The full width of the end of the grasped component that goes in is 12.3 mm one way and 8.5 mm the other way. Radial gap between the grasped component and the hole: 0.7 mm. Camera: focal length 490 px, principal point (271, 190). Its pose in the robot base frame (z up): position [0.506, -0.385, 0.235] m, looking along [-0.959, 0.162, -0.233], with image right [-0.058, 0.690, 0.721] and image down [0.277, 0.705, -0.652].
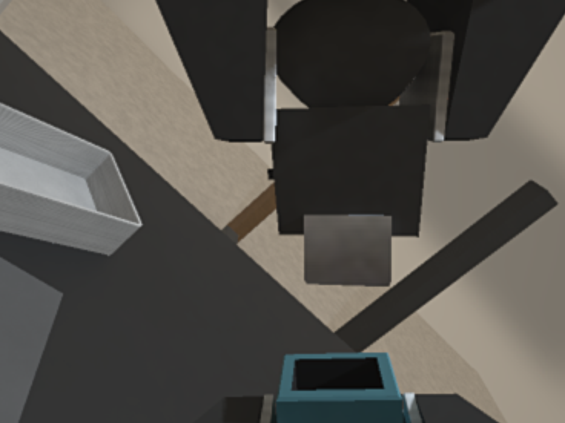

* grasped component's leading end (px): (347, 278)
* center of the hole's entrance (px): (336, 373)
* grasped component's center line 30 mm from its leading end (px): (347, 79)
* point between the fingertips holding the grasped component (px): (342, 136)
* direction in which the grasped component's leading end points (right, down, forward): [0.01, 1.00, 0.07]
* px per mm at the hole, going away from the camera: 3.2
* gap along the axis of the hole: 0.0155 m
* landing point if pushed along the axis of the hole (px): (352, 374)
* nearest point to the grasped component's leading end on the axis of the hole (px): (330, 278)
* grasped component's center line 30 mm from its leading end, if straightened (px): (336, 78)
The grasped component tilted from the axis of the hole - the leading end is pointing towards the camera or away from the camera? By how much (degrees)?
towards, 4°
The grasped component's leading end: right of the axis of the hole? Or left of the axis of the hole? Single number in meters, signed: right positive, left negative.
+0.0026
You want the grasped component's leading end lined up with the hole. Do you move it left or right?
left
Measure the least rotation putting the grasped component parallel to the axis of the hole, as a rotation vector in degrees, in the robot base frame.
[3, 2, 3]
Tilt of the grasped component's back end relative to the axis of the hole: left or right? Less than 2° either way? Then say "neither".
right
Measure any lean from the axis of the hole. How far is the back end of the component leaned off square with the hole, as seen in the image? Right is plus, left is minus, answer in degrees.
3°
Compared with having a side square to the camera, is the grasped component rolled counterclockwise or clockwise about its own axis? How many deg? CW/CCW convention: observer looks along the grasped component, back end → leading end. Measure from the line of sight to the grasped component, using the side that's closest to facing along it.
clockwise, 1°
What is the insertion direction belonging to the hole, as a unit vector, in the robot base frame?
[0.15, 0.77, -0.62]
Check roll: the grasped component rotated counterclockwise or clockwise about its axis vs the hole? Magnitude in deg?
clockwise, 4°
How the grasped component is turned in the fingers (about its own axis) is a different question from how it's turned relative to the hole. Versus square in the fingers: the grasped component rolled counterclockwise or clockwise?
clockwise
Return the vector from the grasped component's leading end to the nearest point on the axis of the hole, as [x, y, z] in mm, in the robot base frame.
[-0.5, -1.5, -2.0]
